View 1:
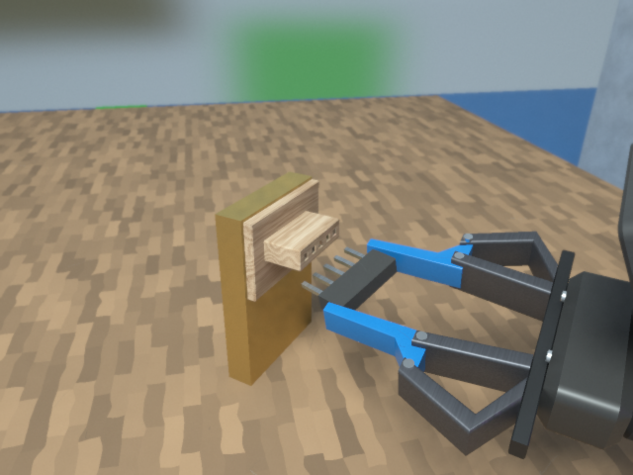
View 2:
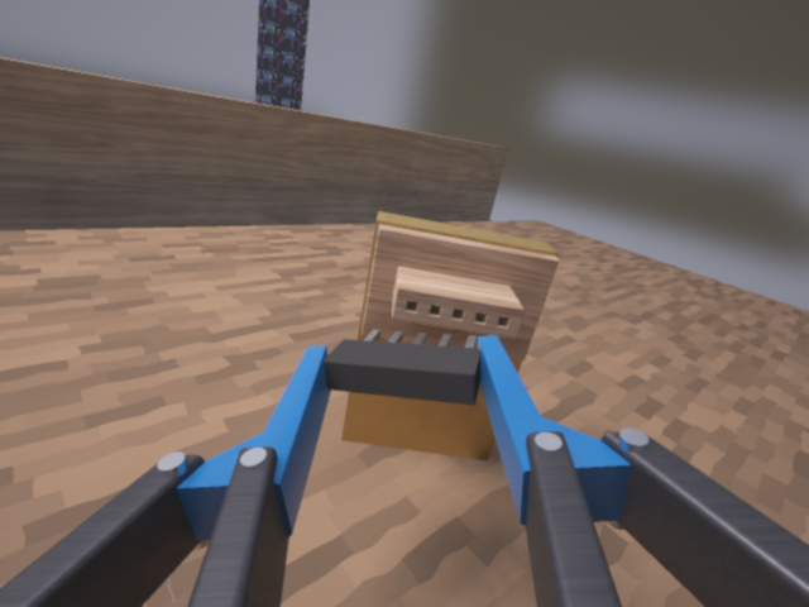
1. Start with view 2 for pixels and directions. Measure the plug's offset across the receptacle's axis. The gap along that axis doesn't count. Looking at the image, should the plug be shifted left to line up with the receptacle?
No
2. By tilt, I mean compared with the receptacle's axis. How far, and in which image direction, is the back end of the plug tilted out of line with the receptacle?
15.1° to the left
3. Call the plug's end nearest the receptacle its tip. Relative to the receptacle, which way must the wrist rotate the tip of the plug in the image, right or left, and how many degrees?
Left, 15.1 degrees
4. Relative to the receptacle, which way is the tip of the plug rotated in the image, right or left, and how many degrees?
Right, 15.1 degrees
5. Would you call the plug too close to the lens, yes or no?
No
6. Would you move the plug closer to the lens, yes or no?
Yes
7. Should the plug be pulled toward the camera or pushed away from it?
pulled
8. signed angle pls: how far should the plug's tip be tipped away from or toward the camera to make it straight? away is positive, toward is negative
-6.8°
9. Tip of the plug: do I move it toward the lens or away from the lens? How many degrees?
Toward the lens, 6.8°
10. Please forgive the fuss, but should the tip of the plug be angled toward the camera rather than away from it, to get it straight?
Yes
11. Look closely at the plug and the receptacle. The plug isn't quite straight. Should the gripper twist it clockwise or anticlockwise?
clockwise
